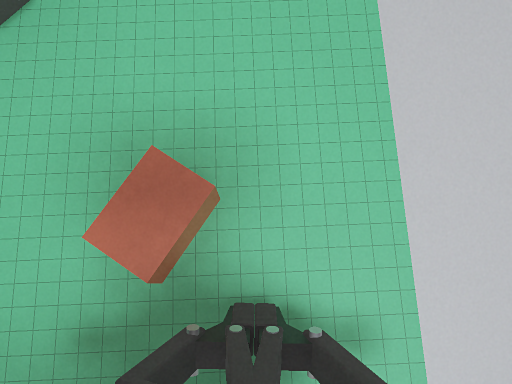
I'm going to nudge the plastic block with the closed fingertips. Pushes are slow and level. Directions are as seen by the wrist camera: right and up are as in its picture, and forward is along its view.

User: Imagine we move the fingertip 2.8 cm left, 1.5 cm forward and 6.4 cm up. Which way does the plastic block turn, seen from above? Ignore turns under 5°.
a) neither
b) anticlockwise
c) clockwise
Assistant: b

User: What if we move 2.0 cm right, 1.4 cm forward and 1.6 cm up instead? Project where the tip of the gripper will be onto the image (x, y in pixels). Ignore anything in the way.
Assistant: (299, 271)
